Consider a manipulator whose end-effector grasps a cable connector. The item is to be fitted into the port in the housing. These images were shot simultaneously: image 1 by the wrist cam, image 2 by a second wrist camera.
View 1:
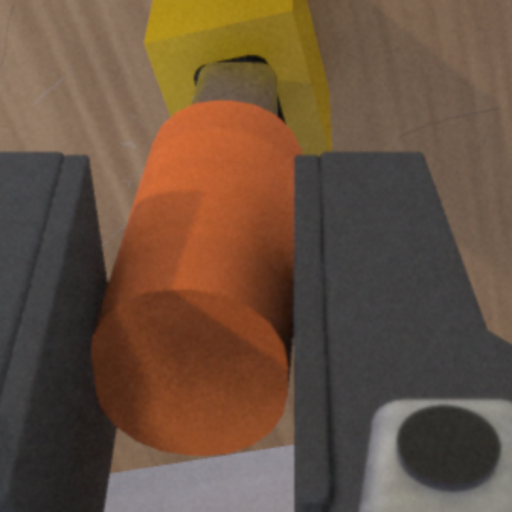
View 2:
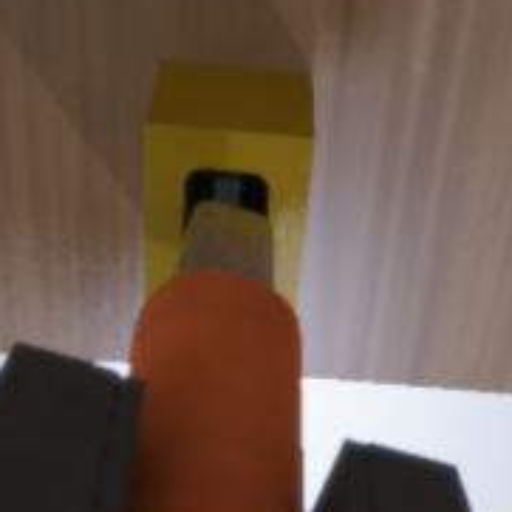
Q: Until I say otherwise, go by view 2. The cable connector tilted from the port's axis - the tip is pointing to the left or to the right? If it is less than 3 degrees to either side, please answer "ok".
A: ok
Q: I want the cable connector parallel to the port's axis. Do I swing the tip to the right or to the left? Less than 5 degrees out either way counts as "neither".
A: neither
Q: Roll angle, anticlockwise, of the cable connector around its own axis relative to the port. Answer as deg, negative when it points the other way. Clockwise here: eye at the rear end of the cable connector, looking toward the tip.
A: -13
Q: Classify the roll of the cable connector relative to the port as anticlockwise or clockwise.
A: clockwise
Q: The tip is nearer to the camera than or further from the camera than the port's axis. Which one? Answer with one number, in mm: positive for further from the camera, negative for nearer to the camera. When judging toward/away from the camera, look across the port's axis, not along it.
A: 1.2
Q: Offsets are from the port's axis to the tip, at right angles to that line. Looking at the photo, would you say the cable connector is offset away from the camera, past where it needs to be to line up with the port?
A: Yes
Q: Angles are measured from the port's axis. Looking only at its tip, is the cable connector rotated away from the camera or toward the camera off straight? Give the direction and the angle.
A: Toward the camera, 6°
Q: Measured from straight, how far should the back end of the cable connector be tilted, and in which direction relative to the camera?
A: 6°, toward the camera
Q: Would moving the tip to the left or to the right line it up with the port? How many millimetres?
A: 0.1 mm right
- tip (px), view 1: (239, 115)
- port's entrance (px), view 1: (242, 109)
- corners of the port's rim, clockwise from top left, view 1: (188, 67), (265, 51), (293, 148), (221, 162)
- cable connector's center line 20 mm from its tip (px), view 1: (217, 230)
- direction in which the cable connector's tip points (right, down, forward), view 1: [0.05, -0.59, 0.81]
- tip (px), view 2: (220, 259)
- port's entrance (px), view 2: (224, 230)
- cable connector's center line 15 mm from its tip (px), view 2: (214, 373)
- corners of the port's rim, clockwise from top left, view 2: (184, 166), (271, 174), (261, 290), (181, 283)
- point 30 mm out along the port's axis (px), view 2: (204, 437)
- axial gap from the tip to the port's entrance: 3.0 mm
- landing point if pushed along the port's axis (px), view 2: (222, 243)
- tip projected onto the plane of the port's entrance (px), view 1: (240, 98)
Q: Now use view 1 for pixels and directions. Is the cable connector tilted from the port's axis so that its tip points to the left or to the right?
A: right
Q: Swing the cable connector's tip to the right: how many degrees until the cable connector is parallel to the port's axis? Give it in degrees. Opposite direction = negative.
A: -3
